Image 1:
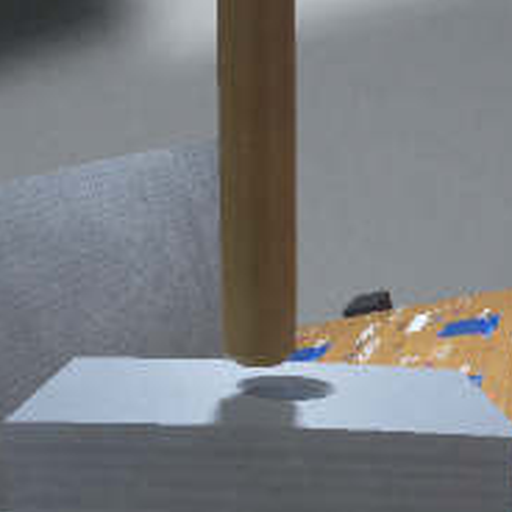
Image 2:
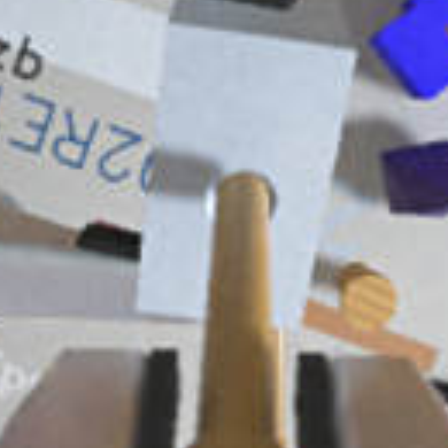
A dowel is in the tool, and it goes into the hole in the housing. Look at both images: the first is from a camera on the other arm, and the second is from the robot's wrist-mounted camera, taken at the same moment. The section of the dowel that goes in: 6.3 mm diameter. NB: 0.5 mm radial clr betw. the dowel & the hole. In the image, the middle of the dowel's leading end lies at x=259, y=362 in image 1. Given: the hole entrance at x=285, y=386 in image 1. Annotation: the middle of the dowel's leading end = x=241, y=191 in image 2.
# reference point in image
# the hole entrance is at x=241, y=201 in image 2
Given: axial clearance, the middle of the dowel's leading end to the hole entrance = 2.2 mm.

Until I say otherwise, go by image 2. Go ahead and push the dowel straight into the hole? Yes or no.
No. Swing the dowel's back end 2 deg farther from the camera, pivoting on its leading end. Move the dowel 2.3 mm farther from the camera. Then guide it straight in.
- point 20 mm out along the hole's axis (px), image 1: x=294, y=153
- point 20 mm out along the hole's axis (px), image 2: x=239, y=282
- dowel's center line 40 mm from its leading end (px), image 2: x=237, y=376
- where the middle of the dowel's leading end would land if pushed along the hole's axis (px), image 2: x=242, y=184
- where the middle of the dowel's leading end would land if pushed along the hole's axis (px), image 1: x=259, y=386

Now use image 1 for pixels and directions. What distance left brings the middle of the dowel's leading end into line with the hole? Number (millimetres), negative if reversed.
-2.3

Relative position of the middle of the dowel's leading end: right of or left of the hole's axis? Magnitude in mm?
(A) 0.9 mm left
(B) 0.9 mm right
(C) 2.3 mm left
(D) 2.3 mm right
C
